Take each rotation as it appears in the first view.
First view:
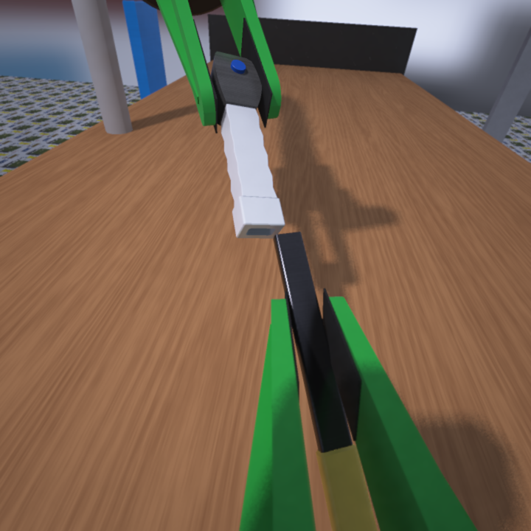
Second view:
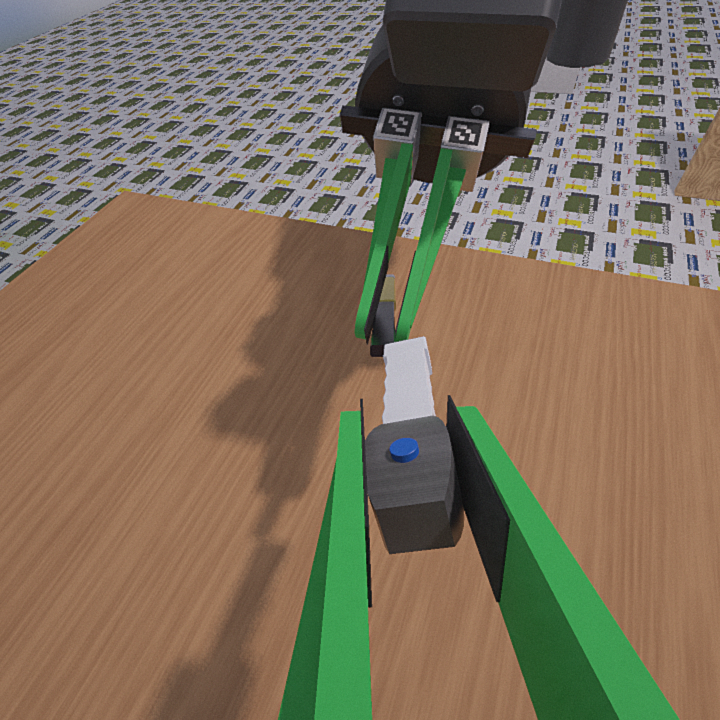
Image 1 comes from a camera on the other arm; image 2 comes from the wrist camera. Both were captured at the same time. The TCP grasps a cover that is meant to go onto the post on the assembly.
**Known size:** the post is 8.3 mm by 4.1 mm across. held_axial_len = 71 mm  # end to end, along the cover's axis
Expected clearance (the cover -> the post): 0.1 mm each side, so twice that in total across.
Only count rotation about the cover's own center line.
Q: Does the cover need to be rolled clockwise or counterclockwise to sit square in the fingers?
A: counterclockwise
